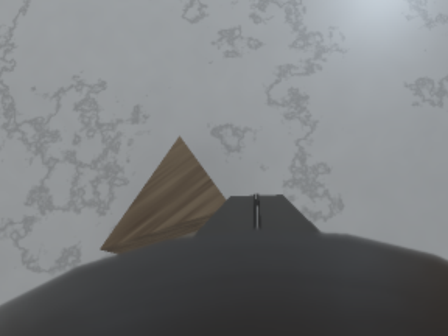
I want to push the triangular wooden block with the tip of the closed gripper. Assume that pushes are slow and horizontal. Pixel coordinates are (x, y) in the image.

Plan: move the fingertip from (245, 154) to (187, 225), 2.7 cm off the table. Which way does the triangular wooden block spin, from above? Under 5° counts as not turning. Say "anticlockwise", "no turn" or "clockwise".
clockwise

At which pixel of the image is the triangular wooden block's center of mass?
(177, 202)

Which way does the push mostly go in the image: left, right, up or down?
down
